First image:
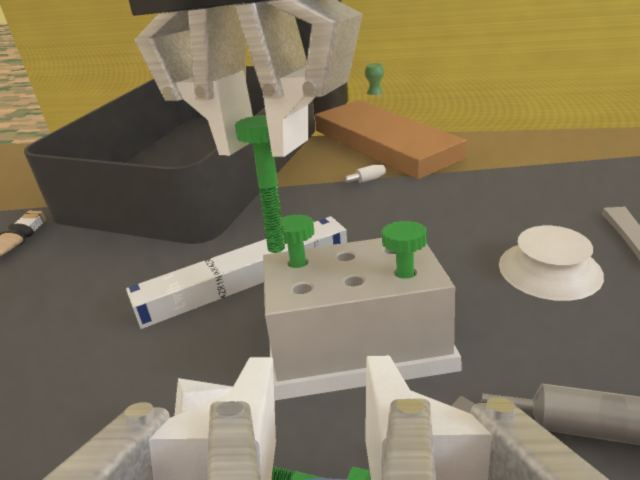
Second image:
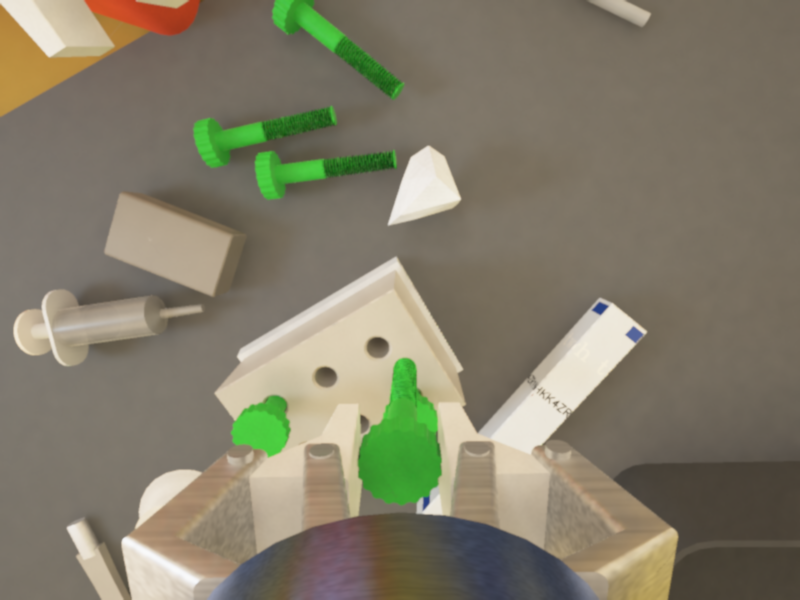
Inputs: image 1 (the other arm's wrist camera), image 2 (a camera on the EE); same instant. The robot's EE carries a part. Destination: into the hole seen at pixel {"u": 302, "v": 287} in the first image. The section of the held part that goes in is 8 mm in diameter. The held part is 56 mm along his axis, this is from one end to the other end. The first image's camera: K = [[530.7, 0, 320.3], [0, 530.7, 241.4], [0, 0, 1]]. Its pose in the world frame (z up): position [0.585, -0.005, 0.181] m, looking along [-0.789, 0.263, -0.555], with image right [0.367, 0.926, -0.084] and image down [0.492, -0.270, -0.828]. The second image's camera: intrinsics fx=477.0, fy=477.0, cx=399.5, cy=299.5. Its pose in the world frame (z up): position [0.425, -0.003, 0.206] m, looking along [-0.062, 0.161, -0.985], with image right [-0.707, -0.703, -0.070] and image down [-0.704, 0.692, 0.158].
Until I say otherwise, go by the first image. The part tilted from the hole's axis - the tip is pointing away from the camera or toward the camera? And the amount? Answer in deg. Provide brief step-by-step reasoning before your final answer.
Tip at (276, 248)
50 mm back along its center line: (261, 135)
If it were straight, that would be at (259, 135)
The difference has a component of 0.4 px toward the camera
At about 0.68 px/mm, that's 0.4 / 0.68 = 0.6 mm
Its tail end leans asin(0.6 / 50) = 1° that way, so its tip points away from the camera
Final answer: Away, 1°
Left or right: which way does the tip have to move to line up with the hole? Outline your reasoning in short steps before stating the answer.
Tip at (276, 248), hole at (302, 287)
Gap along the axis ≈ 18.1 mm
Pushed straight in, it lands at (282, 284)
Its miss has a component of 19.5 px left
Scale that way ≈ 2.26 px/mm
Offset = 19.5 / 2.26 = 8.6 mm
Final answer: Right
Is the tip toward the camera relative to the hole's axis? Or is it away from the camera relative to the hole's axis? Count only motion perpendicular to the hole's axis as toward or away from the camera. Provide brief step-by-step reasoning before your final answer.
The first image: tip at (276, 248), hole at (302, 287)
The second image: tip at (405, 367), hole at (377, 348)
Let g be the gap along the axis, d the offset away from the first image's camera, and s the offset to the right in the first image
s ≈ -8.6 mm
In the first image it looks 18.1 mm out along the axis: 0.85 g + 0.52 d + 0.01 s = 18.1
In the second image it looks 9.9 mm across the axis (right is positive): 0.65 d - 0.76 s = 9.9
Solving: g = 18.2 mm, d = 5.2 mm
Final answer: Away
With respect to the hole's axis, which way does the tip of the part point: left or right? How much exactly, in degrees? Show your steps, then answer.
Tip at (276, 248)
50 mm back along its center line: (261, 135)
If it were straight, that would be at (259, 135)
The difference has a component of 2.7 px right
At about 2.58 px/mm, that's 2.7 / 2.58 = 1.0 mm
Its tail end leans asin(1.0 / 50) = 1° that way, so its tip points left
Final answer: Left, 1°
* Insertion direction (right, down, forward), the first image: [0.10, 0.89, 0.45]
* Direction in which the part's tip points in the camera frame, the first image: [0.08, 0.88, 0.46]
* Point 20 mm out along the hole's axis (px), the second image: (374, 370)
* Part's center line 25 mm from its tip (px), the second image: (403, 402)
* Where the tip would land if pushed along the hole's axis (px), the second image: (405, 348)
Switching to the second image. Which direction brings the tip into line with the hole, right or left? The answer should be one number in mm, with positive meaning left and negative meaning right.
+10.0
